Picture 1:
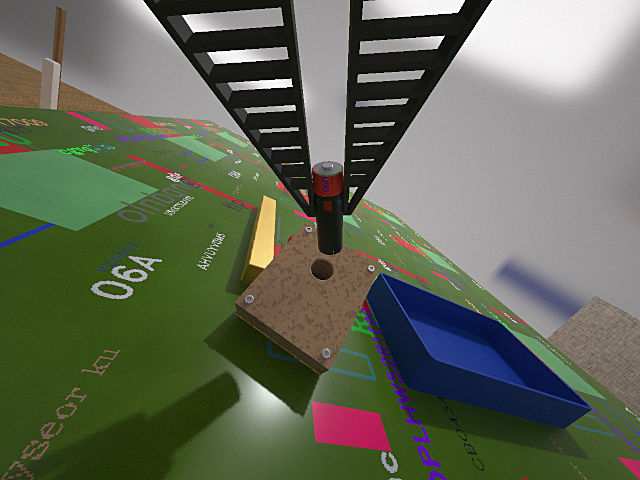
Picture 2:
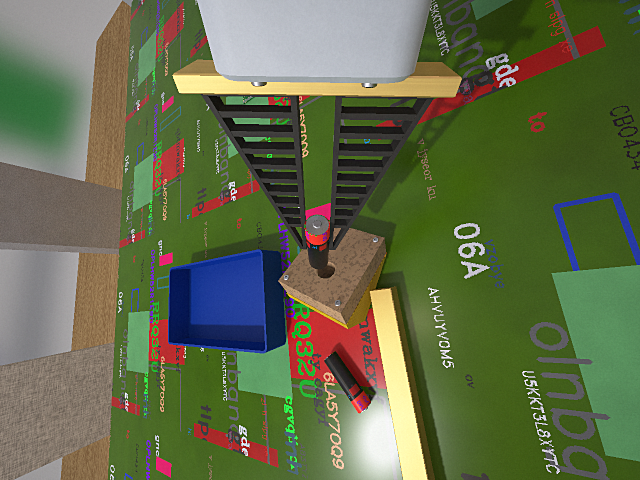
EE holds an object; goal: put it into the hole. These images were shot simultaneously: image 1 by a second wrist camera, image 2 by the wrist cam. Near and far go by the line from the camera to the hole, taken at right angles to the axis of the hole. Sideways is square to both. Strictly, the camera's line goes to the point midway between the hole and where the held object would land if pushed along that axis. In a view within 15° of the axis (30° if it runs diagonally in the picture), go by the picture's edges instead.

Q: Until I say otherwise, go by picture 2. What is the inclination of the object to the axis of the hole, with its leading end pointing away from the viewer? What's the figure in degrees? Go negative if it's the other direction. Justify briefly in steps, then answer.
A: Leading end at (318, 260)
50 mm back along its center line: (317, 224)
If it were straight, that would be at (296, 212)
The difference has a component of 16.6 px toward the viewer
At about 1.15 px/mm, that's 16.6 / 1.15 = 14.4 mm
Its back end leans asin(14.4 / 50) = 17° that way, so its leading end points away from the viewer
Answer: 17

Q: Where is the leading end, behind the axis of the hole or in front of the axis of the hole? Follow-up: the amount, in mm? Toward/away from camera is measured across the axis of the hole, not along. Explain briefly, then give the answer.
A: Picture 2: leading end at (318, 260), hole at (326, 270)
Picture 1: leading end at (330, 246), hole at (322, 269)
Let g be the gap along the axis, d the offset away from picture 2's camera, and s the offset to the right in picture 2
s ≈ -2.1 mm
In picture 2 it looks 8.6 mm out along the axis: 0.59 g + 0.81 d + 0.01 s = 8.6
In picture 1 it looks 14.0 mm out along the axis: 0.5 g - 0.61 d - 0.61 s = 14.0
Solving: g = 20.3 mm, d = -4.2 mm
Answer: In front, 4.2 mm

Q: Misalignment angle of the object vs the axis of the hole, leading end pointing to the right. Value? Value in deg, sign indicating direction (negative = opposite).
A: -9

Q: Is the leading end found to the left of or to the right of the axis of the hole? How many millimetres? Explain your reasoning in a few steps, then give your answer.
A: Leading end at (318, 260), hole at (326, 270)
Gap along the axis ≈ 20.3 mm
Pushed straight in, it lands at (325, 274)
Its miss has a component of 2.6 px to the left
Scale that way ≈ 1.24 px/mm
Offset = 2.6 / 1.24 = 2.1 mm
Answer: Left, 2.1 mm

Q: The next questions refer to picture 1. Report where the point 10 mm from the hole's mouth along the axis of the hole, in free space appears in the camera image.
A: (325, 261)

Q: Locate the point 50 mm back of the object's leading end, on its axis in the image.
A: (327, 167)

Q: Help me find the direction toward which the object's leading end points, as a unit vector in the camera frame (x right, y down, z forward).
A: [0.05, 0.72, 0.69]

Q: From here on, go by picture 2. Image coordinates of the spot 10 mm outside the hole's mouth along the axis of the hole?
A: (322, 263)

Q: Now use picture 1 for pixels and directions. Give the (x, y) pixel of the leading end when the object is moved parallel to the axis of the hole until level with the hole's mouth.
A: (322, 263)
